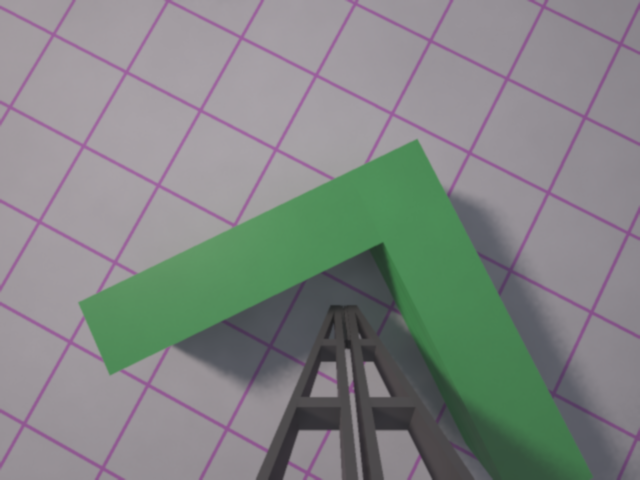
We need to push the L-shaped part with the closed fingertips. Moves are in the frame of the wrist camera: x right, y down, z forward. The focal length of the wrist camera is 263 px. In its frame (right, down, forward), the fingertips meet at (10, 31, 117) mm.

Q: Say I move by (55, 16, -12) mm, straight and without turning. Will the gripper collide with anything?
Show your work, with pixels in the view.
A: Path of the gripper's tip: (343, 310) to (484, 358)
Height above the table: 14 mm to 25 mm
After 25 mm, a finger hits the L-shaped part at (442, 357).
Answer: Yes.
